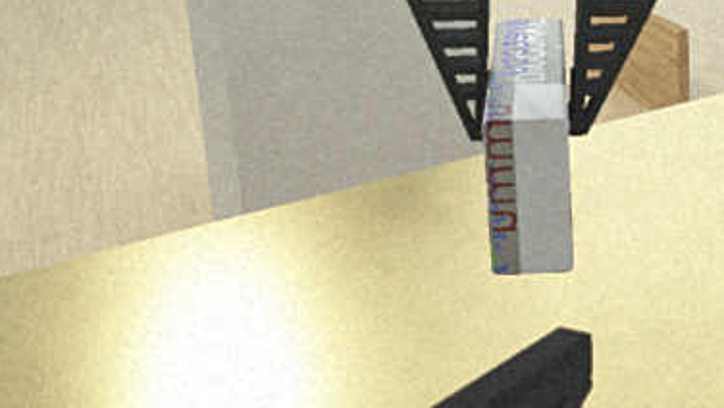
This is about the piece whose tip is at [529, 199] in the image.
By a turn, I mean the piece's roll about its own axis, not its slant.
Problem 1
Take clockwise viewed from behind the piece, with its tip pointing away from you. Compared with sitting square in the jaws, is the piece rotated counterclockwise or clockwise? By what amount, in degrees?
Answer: clockwise, 3.8°
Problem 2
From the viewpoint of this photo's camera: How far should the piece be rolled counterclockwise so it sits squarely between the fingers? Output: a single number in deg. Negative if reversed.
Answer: -3.8
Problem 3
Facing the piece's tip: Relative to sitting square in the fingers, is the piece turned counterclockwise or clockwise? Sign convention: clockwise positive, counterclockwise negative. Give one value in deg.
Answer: -3.8
